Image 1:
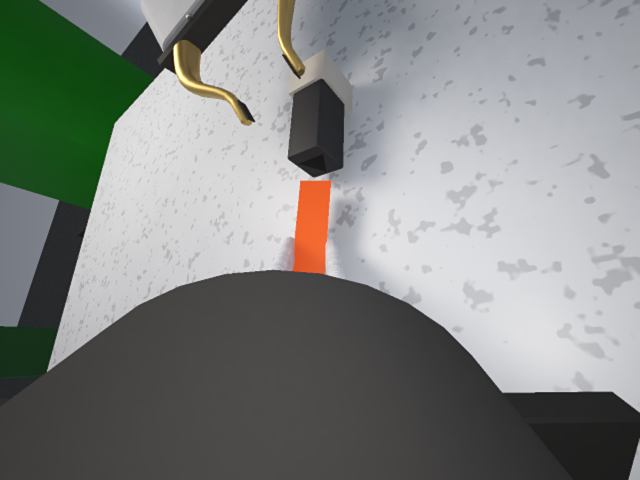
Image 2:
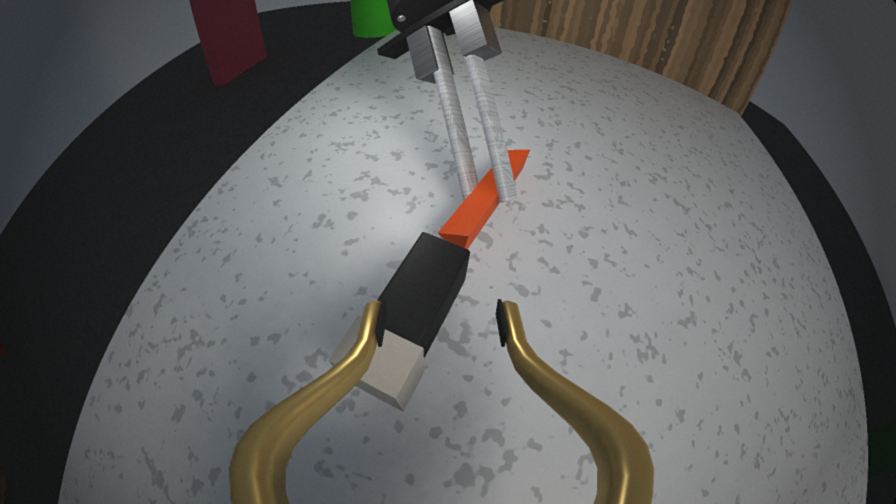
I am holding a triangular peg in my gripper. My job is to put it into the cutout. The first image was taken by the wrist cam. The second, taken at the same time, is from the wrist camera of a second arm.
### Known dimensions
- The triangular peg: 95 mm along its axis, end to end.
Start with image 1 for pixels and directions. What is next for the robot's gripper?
Swing the triangular peg's back end 5.7 degrees toward the viewer, pivoting on its tip. Turn it 25.0 degrees anticlockwise, as seen from its back end. Move the triangular peg 1.7 mm to the left and 2.5 mm toward the viewer. Then push it straight in.
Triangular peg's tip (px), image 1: (317, 184)
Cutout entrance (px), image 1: (315, 163)
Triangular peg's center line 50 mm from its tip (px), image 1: (310, 268)
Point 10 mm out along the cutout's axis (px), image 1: (314, 178)
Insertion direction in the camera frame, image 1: [0.04, -0.94, 0.34]
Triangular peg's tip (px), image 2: (455, 242)
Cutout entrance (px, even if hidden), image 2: (444, 257)
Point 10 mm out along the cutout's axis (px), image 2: (453, 242)
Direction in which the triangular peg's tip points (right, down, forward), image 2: [-0.50, 0.65, -0.57]
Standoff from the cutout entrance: 12.4 mm
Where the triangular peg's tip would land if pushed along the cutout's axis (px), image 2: (444, 261)
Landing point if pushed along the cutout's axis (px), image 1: (318, 166)
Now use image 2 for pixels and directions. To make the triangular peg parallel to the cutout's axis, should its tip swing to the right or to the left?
Right
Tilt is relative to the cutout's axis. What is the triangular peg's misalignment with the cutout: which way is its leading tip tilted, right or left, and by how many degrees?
Left, 5.5 degrees
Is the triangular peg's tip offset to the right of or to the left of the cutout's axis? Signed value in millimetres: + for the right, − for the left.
+1.0
